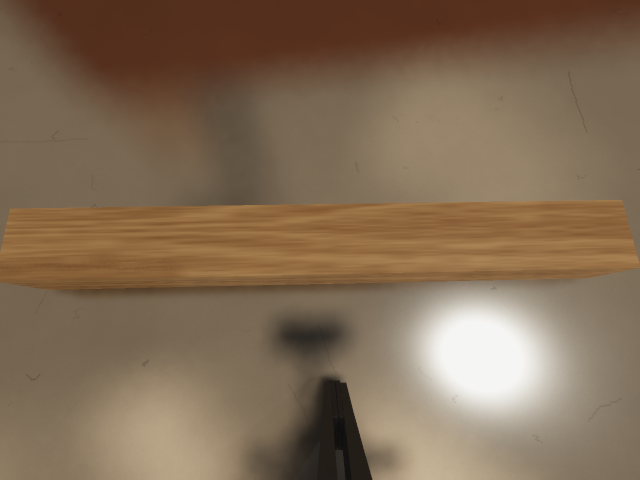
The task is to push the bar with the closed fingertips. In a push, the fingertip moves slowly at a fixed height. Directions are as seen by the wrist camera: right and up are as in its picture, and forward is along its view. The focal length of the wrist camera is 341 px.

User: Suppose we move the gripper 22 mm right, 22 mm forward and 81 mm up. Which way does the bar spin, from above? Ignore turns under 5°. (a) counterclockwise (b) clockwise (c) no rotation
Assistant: a
